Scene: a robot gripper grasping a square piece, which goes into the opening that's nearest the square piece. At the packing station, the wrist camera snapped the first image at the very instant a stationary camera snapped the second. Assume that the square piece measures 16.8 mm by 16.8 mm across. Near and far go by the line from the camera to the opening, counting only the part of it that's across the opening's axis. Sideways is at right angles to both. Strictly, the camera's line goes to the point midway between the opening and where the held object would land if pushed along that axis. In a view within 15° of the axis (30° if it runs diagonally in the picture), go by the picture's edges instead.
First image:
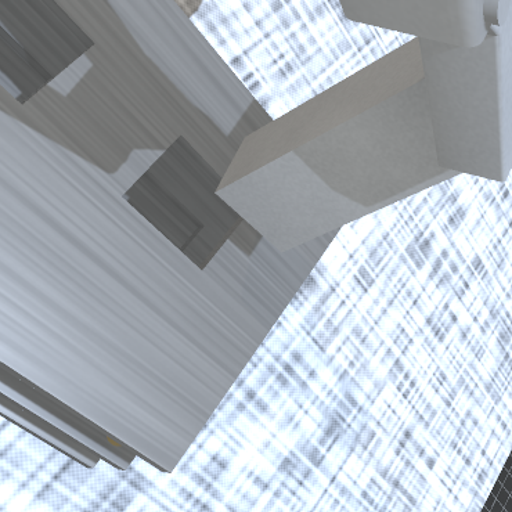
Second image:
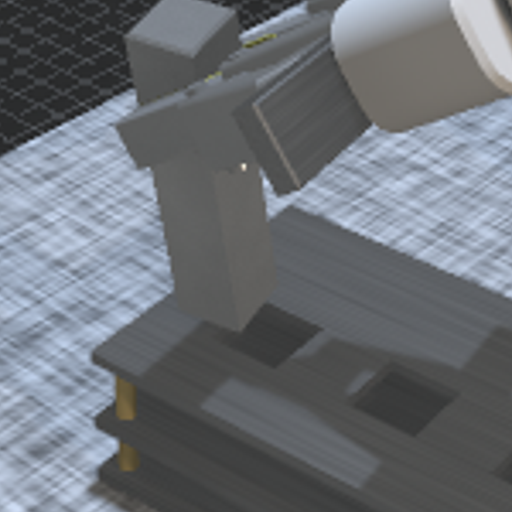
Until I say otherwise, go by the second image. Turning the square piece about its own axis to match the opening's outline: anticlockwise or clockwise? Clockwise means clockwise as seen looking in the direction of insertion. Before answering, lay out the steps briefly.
Across its tip, its midline runs from (202, 289) to (256, 310)
Matched to the opening, that would run from (203, 287) to (254, 312)
So it's rolled about 6° anticlockwise
Answer: clockwise

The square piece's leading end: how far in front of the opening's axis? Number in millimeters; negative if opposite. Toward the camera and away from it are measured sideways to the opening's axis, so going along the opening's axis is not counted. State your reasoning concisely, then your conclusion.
The second image: tip at (229, 299), opening at (267, 333)
The first image: tip at (260, 196), opening at (191, 203)
Let g be the gap along the axis, d the offset away from the second image's camera, and s the offset to the right in the second image
s ≈ -8.9 mm
In the second image it looks 7.7 mm out along the axis: 0.79 g + 0.61 d + 0.01 s = 7.7
In the first image it looks 3.5 mm across the axis (down is positive): 0.86 d - 0.5 s = 3.5
Solving: g = 10.7 mm, d = -1.1 mm
Answer: +1.1

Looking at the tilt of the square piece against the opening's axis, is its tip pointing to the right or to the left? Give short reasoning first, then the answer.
Tip at (229, 299)
50 mm back along its center line: (200, 138)
If it were straight, that would be at (226, 116)
The difference has a component of 25.5 px to the left
At about 4.59 px/mm, that's 25.5 / 4.59 = 5.6 mm
Its tail end leans asin(5.6 / 50) = 6° that way, so its tip points to the right
Answer: right

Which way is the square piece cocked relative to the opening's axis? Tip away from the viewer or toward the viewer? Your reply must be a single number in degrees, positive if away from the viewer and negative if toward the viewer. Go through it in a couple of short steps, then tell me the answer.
If it were straight, the square piece would be seen about 53° from end-on
It's seen about 45° from end-on
Its tail end leans 53 - 45 = 8° toward the viewer, so its tip points away from the viewer
Answer: +8
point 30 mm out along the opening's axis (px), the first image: (279, 169)
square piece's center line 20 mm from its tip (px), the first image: (330, 161)
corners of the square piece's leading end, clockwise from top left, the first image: (244, 144), (299, 198), (277, 248), (216, 194)
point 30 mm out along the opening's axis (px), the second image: (267, 228)
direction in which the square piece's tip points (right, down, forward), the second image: [0.10, 0.78, 0.62]
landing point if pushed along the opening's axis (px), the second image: (229, 336)
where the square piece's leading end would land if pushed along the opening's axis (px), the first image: (232, 207)

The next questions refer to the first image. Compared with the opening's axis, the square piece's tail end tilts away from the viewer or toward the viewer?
away

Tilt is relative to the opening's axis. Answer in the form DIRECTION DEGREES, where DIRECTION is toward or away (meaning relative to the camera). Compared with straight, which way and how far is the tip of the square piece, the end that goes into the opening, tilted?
toward 10
